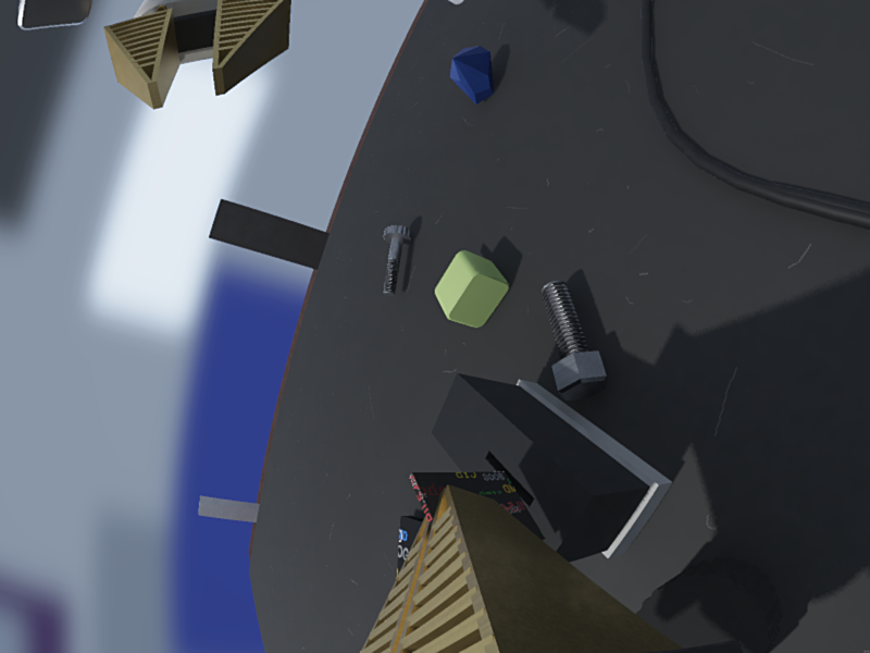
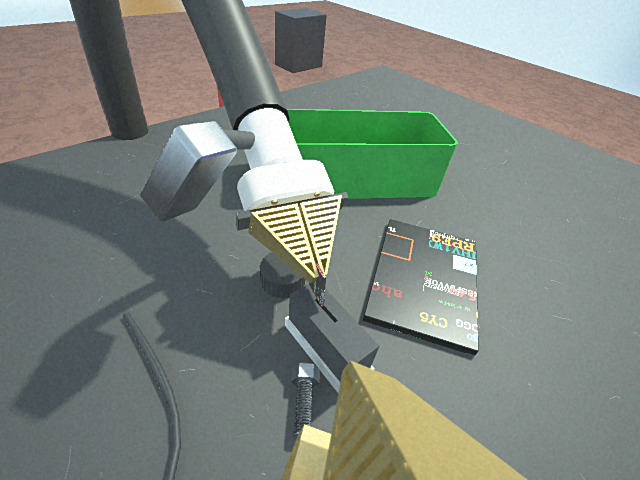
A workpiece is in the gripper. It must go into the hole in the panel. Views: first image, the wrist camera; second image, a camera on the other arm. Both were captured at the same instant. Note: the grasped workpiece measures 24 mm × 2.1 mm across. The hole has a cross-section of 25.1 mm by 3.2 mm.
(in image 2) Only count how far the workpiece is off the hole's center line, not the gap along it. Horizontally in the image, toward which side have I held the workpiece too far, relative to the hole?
The left.
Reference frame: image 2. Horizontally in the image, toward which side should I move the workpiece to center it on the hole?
The right.
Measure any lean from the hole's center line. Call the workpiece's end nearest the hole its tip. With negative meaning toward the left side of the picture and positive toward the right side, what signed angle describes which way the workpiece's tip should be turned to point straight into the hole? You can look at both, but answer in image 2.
-3°
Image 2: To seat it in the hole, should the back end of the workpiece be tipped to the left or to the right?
right
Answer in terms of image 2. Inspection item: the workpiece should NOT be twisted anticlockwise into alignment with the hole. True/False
False
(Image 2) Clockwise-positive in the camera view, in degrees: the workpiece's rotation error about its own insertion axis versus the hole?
14°
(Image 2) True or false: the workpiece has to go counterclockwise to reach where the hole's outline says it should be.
True.
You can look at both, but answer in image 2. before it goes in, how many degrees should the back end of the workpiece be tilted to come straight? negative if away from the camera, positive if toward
+2°
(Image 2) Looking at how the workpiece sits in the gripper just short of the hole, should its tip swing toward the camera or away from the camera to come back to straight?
Its tip should swing 2° away from the camera.
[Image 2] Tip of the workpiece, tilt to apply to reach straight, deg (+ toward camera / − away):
-2°
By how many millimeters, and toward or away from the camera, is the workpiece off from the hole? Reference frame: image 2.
9 mm away from the camera.
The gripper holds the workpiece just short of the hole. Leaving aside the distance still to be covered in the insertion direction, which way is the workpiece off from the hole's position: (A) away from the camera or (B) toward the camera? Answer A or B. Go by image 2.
A
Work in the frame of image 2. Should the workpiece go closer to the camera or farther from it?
Closer
